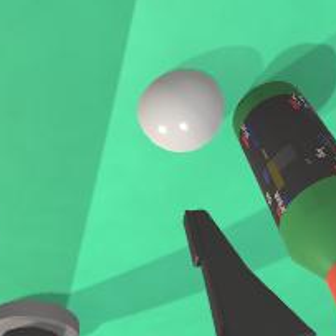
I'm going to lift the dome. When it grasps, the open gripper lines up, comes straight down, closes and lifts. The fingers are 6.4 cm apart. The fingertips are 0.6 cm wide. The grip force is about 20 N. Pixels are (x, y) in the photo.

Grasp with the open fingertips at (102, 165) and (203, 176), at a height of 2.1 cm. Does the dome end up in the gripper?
No.
